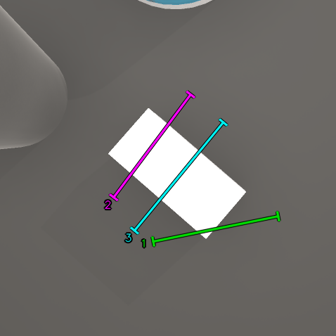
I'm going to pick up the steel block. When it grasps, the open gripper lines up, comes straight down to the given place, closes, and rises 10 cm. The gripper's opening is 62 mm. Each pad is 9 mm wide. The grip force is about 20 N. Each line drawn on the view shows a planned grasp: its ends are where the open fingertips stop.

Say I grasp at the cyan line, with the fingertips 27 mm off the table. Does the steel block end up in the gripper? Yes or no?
No
